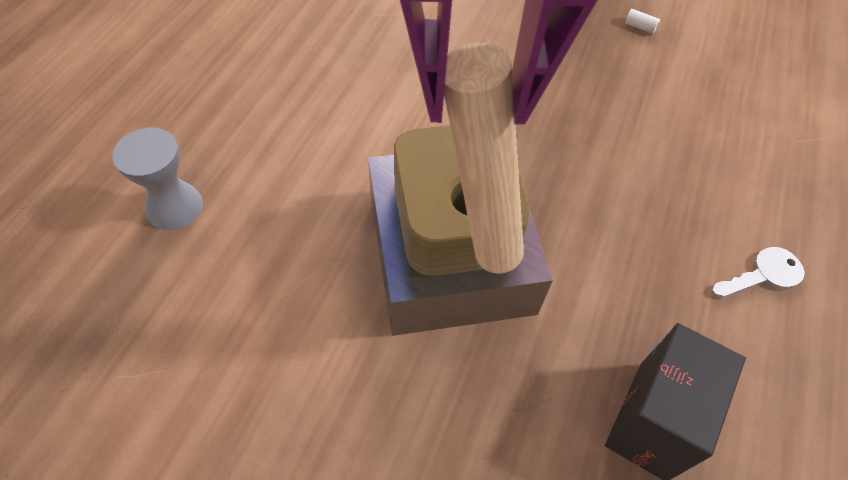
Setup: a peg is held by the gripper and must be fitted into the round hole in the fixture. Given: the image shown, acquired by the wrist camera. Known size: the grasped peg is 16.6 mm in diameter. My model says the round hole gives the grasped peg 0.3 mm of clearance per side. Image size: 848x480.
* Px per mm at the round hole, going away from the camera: 2.1
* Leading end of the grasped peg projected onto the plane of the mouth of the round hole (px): [498, 257]
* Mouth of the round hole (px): [474, 195]
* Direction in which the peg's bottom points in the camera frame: [0.17, 0.53, 0.83]

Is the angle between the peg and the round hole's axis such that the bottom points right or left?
Right
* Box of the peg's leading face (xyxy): [475, 232, 523, 273]

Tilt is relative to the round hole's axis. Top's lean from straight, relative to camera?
3° toward the camera.
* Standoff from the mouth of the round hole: 3.4 mm
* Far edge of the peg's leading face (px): [503, 232]
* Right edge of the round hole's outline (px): [496, 199]

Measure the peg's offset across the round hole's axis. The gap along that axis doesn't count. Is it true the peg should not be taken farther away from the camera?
No
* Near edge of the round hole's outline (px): [469, 213]
